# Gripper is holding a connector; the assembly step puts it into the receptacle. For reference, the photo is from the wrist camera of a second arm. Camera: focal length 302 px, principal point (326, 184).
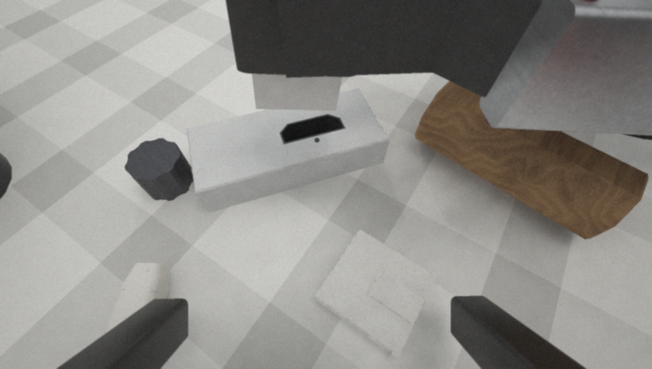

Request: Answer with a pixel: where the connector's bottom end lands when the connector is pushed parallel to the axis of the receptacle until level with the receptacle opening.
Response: (301, 152)
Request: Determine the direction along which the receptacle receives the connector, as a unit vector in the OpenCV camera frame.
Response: [-0.01, 0.53, 0.85]
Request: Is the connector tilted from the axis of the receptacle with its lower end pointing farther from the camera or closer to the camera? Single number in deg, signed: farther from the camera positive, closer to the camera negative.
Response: 1
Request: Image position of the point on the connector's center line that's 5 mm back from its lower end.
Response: (296, 87)
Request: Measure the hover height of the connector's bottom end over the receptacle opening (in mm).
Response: 24
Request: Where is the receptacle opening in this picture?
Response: (311, 127)
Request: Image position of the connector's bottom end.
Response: (296, 100)
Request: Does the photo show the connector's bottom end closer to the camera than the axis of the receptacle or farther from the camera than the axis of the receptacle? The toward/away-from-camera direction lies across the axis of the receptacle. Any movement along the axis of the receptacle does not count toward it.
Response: closer
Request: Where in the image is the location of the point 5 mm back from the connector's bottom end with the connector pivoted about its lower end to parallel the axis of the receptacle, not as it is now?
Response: (294, 87)
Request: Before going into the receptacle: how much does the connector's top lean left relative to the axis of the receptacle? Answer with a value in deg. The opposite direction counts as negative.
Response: -6
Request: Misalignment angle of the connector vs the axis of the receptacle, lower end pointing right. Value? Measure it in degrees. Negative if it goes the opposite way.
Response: -6
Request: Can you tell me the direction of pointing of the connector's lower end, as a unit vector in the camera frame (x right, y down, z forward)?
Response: [-0.11, 0.52, 0.85]
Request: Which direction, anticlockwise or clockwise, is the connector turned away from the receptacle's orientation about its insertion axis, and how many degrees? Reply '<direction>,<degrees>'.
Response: clockwise,15
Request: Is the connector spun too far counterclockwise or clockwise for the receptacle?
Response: Clockwise
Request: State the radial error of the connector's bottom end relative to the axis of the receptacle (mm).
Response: 13
